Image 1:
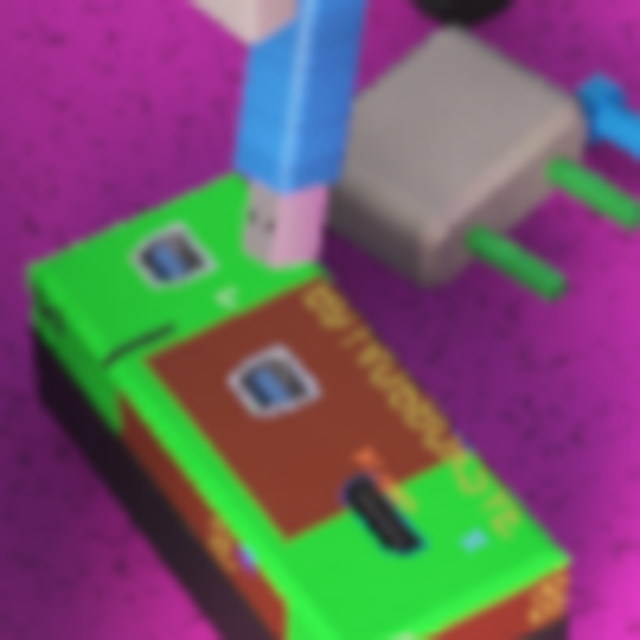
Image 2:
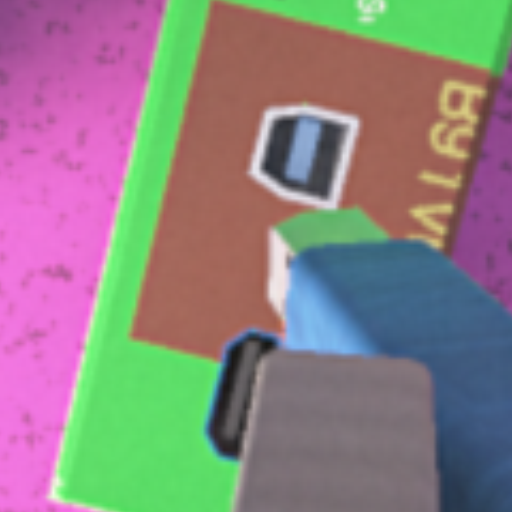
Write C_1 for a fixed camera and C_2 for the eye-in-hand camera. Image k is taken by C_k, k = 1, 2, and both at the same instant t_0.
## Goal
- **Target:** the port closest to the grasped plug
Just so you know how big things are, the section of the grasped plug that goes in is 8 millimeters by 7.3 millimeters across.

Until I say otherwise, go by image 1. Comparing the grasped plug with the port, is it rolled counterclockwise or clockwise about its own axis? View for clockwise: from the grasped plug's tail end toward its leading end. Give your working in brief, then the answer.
Across its leading end, its midline runs from (255, 241) to (296, 266)
Matched to the port, that would run from (259, 240) to (292, 267)
So it's rolled about 10° counterclockwise
So: counterclockwise
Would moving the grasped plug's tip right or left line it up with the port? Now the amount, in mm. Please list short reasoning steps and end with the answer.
Leading end at (275, 254), port at (272, 383)
Gap along the axis ≈ 23.2 mm
Pushed straight in, it lands at (278, 367)
Its miss has a component of 7.2 px right
Scale that way ≈ 7.32 px/mm
Offset = 7.2 / 7.32 = 1.0 mm
So: left, 1.0 mm
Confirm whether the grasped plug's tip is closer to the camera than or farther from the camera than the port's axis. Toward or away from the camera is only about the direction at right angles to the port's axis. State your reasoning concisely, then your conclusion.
Image 1: leading end at (275, 254), port at (272, 383)
Image 2: leading end at (312, 258), port at (302, 153)
Let g be the gap along the axis, d the offset away from image 1's camera, and s the offset to the right in image 1
s ≈ 1.0 mm
In image 1 it looks 17.1 mm out along the axis: 0.65 g + 0.76 d = 17.1
In image 2 it looks 8.0 mm out along the axis: 0.41 g - 0.75 d + 0.51 s = 8.0
Solving: g = 23.2 mm, d = 2.7 mm
So: farther
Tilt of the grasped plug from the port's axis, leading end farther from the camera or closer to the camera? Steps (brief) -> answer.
Leading end at (275, 254)
30 mm back along its center line: (305, 46)
If it were straight, that would be at (271, 94)
The difference has a component of 59.7 px farther from the camera
At about 5.56 px/mm, that's 59.7 / 5.56 = 10.7 mm
Its tail end leans asin(10.7 / 30) = 21° that way, so its leading end points closer to the camera
So: closer
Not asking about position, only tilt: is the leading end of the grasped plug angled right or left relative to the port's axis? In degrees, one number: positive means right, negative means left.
-9
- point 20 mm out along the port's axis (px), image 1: (269, 285)
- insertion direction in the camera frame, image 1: [0.01, 0.66, 0.75]
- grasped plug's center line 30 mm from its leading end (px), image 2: (461, 433)
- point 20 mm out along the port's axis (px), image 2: (284, 253)
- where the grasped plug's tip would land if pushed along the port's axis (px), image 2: (328, 141)
